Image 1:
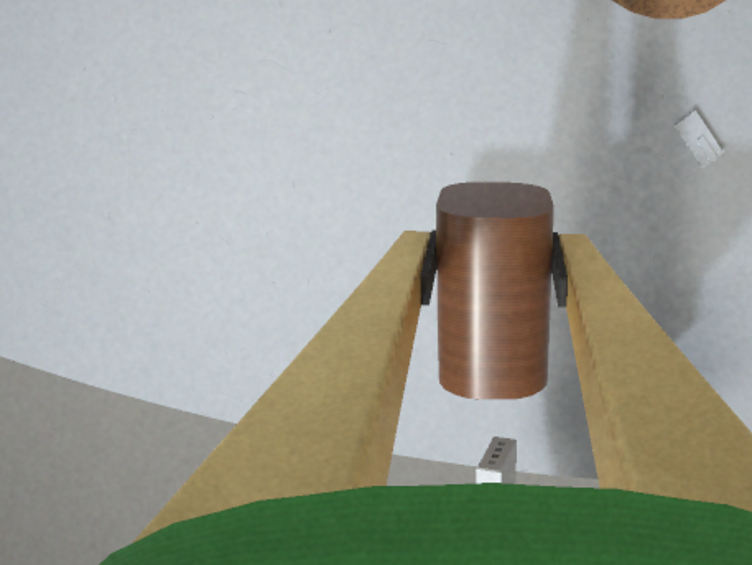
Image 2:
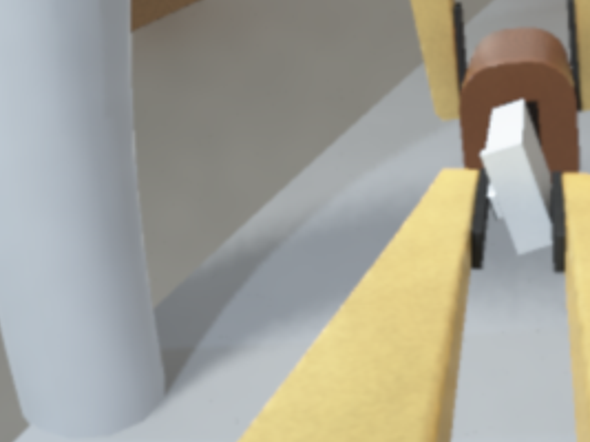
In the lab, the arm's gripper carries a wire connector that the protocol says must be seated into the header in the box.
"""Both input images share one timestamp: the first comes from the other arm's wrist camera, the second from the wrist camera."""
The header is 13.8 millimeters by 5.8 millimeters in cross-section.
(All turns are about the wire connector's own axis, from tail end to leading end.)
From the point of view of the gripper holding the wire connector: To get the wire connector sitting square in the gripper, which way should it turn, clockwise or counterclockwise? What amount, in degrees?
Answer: 21 degrees clockwise
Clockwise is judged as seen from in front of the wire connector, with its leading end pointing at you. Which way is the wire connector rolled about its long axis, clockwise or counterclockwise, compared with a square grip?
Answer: Clockwise
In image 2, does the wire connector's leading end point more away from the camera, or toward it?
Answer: Away
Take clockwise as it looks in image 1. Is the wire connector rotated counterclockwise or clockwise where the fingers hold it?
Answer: Clockwise
